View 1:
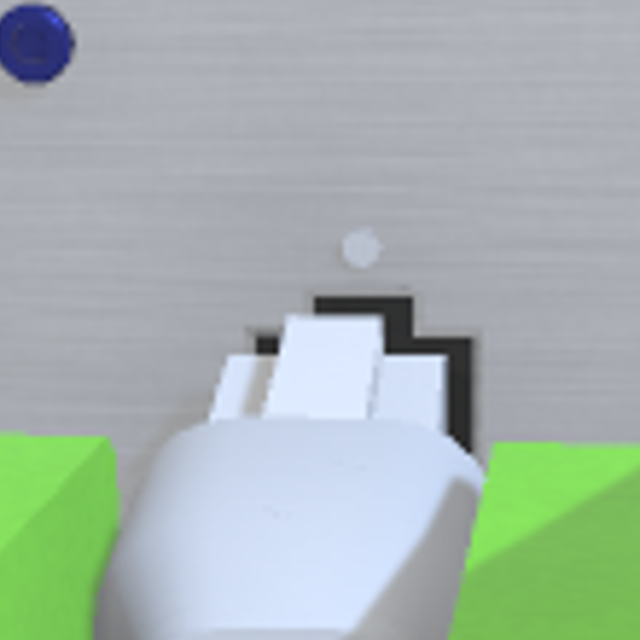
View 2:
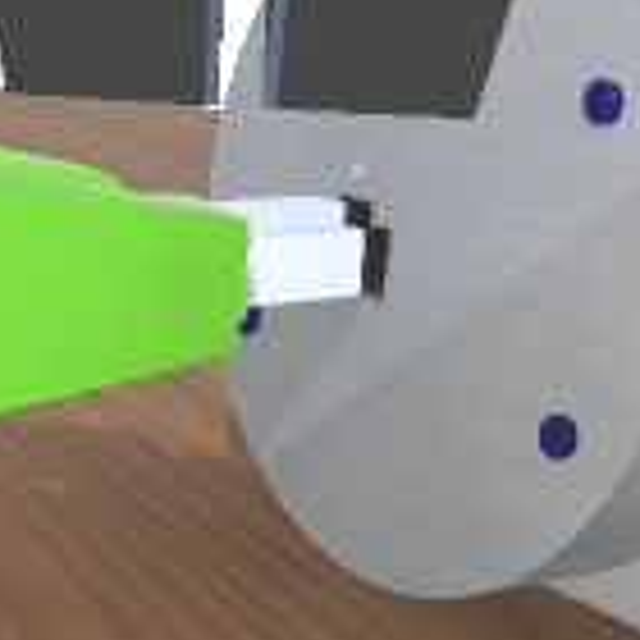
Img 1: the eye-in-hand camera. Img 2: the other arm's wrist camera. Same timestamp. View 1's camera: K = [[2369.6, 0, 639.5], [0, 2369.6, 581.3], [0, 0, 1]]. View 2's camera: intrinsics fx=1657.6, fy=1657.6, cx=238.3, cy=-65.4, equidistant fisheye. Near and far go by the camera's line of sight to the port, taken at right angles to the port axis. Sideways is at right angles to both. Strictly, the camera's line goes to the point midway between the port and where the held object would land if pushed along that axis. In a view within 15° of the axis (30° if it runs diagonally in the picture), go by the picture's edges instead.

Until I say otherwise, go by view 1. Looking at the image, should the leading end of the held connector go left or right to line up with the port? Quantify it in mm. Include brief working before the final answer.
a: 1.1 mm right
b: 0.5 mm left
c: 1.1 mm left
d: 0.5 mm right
Tip at (339, 408), port at (365, 396)
Gap along the axis ≈ 2.0 mm
Pushed straight in, it lands at (343, 396)
Its miss has a component of 20.4 px left
Scale that way ≈ 18.11 px/mm
Offset = 20.4 / 18.11 = 1.1 mm
So: a
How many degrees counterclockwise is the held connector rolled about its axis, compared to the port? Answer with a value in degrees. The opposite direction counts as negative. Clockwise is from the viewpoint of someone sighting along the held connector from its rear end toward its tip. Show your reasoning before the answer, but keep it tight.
Across its tip, its midline runs from (233, 407) to (445, 408)
Matched to the port, that would run from (233, 407) to (445, 408)
So it's rolled about 0°
So: 0
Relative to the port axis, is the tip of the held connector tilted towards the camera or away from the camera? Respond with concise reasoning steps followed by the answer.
If it were straight, the held connector would be seen about 20° from end-on
It's seen about 24° from end-on
Its rear end leans 24 - 20 = 4° away from the camera, so its tip points towards the camera
So: Towards
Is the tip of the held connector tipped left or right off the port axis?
Left
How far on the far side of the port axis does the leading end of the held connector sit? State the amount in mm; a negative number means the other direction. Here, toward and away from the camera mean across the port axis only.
0.4
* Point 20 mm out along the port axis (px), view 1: (322, 529)
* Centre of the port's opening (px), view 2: (351, 253)
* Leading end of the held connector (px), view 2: (328, 252)
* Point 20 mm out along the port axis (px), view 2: (183, 251)
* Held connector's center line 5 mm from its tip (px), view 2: (288, 255)
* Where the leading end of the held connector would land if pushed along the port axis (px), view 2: (344, 252)
